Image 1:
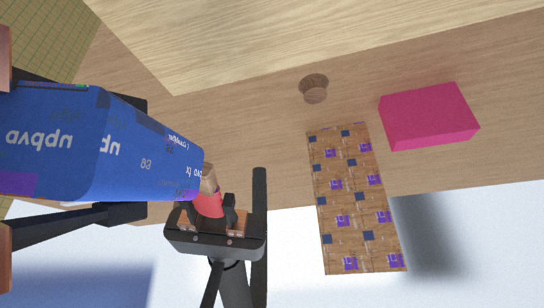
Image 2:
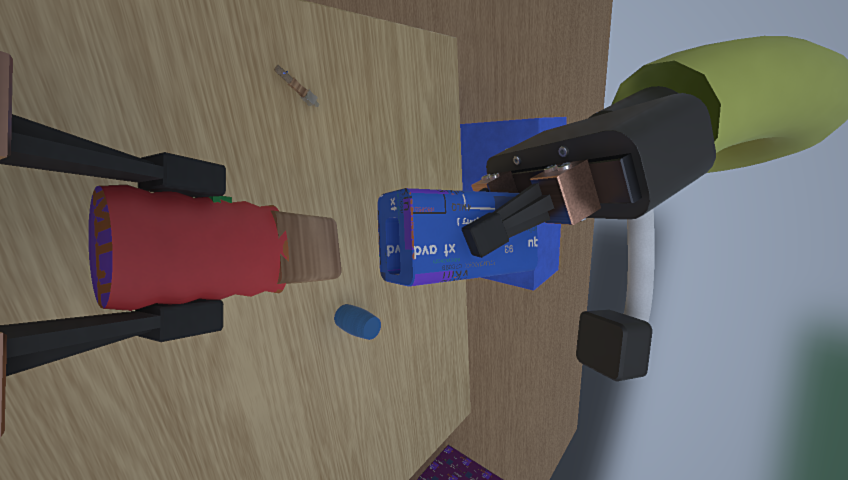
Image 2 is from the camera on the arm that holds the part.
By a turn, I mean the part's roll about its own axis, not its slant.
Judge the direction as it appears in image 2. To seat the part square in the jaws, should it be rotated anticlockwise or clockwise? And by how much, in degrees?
clockwise, 9°
